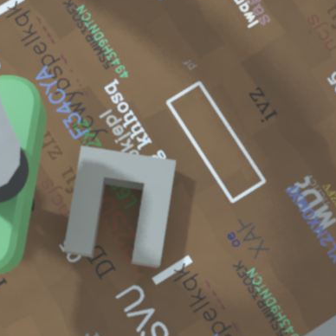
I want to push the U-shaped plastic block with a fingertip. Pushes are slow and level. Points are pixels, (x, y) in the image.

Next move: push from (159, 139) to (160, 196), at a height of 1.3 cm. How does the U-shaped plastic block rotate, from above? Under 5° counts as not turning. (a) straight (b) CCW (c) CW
c
